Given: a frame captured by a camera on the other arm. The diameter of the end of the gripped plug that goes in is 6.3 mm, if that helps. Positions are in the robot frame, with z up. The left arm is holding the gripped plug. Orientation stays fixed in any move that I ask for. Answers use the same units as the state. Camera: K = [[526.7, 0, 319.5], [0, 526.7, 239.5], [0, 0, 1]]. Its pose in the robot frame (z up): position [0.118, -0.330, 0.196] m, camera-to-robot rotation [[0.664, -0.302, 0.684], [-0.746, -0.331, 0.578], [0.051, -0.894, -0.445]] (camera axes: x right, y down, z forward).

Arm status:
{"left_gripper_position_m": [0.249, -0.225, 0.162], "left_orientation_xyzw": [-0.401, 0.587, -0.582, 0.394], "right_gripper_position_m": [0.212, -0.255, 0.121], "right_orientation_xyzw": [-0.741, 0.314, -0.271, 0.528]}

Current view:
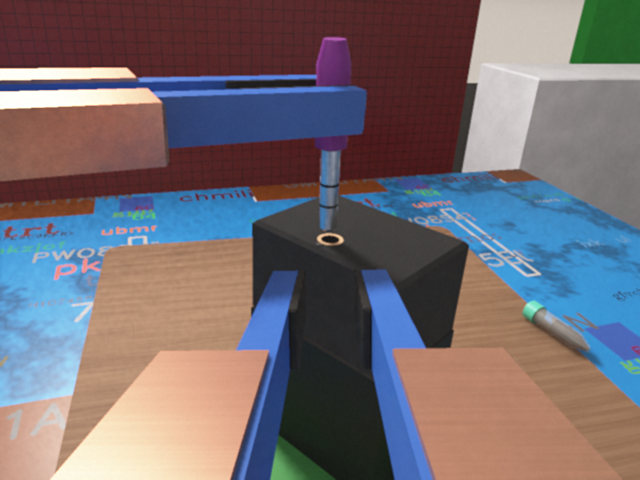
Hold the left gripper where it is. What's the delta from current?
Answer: [0.000, 0.000, 0.000]
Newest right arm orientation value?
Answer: [-0.741, 0.314, -0.271, 0.528]
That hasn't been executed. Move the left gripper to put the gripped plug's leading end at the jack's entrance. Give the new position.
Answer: [0.250, -0.226, 0.158]
